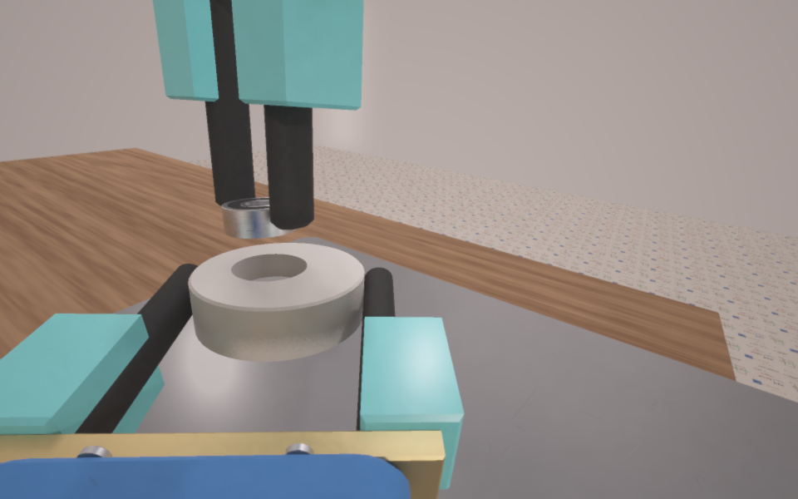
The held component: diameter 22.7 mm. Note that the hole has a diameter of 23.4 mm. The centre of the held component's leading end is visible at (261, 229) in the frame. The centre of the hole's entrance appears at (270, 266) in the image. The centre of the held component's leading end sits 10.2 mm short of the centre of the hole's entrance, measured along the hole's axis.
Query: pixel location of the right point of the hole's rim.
(307, 263)
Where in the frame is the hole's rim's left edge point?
(231, 269)
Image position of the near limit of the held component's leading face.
(262, 238)
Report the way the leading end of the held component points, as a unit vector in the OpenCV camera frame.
[-0.01, 0.95, 0.31]
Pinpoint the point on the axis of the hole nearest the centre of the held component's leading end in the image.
(268, 236)
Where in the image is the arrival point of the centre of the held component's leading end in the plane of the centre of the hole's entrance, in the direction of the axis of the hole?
(263, 257)
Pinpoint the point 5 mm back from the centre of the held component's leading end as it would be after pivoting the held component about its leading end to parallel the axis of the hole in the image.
(261, 214)
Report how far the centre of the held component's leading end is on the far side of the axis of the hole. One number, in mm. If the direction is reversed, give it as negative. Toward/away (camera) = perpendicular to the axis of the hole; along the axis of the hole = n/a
8.2
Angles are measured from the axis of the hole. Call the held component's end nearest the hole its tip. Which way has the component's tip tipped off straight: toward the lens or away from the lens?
Toward the lens, by 3°.
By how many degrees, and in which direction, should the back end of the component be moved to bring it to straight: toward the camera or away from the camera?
3°, toward the camera
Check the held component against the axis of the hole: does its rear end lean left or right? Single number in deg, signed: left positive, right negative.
2
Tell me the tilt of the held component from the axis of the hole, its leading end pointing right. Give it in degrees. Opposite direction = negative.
2
